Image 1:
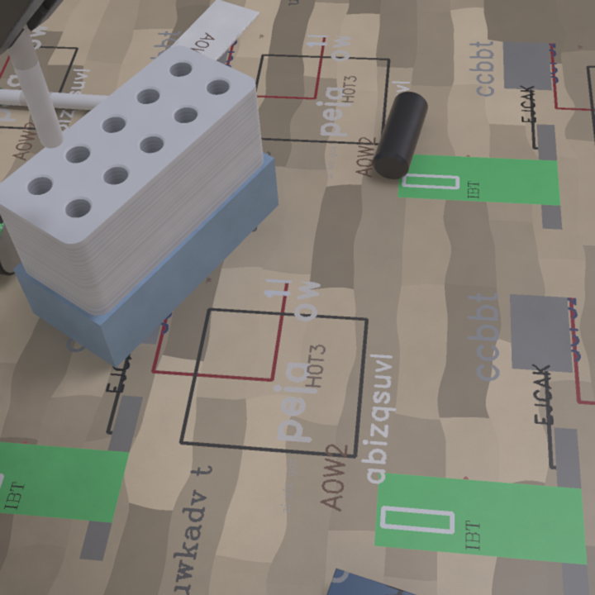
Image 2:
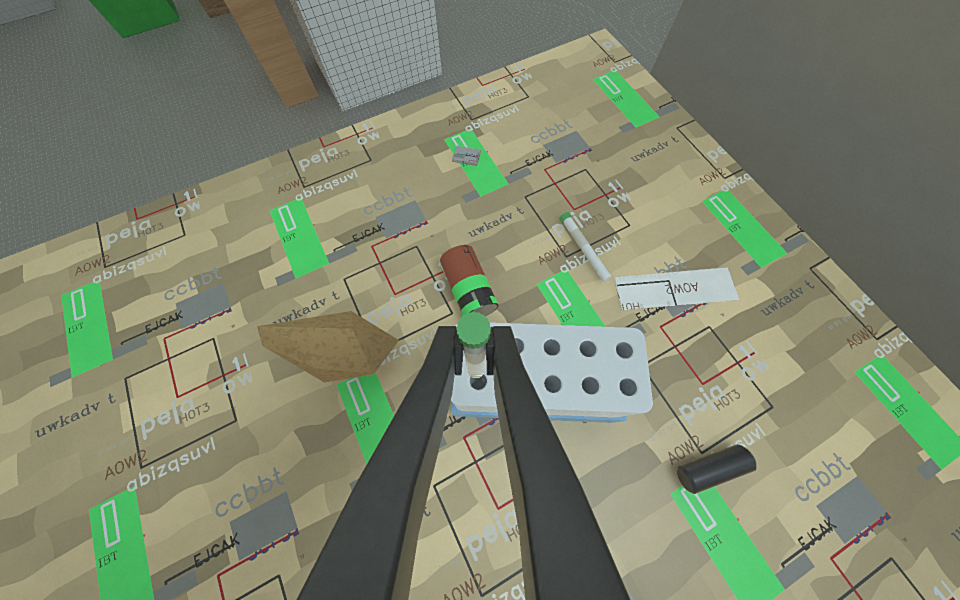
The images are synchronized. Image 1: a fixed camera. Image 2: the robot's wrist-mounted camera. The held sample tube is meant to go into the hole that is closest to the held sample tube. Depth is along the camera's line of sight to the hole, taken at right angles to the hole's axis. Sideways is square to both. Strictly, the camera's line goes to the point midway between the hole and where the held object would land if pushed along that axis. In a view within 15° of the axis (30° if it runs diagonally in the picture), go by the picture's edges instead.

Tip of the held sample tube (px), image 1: (52, 141)

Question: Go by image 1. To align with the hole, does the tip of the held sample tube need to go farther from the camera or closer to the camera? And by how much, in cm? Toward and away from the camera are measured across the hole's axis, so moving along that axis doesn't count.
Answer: 0.05 cm farther
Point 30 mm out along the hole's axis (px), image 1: (59, 155)
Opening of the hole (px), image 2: (478, 380)
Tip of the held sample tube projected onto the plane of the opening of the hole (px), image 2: (476, 380)
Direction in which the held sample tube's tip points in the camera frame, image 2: [0.00, 0.36, 0.93]
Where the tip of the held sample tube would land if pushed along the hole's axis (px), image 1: (76, 208)
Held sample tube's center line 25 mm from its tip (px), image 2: (475, 360)
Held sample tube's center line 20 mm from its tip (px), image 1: (39, 101)
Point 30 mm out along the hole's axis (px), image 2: (477, 372)
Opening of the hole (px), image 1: (77, 207)
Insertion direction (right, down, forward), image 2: [0.00, 0.36, 0.93]
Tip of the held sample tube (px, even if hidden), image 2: (476, 369)

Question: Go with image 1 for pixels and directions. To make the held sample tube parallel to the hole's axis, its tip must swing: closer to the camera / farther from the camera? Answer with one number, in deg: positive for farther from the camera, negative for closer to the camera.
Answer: 0

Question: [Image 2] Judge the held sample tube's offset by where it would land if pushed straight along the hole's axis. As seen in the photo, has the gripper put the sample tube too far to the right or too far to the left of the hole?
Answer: It has put it too far to the left.

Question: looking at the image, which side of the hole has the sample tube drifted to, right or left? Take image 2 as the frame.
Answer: left
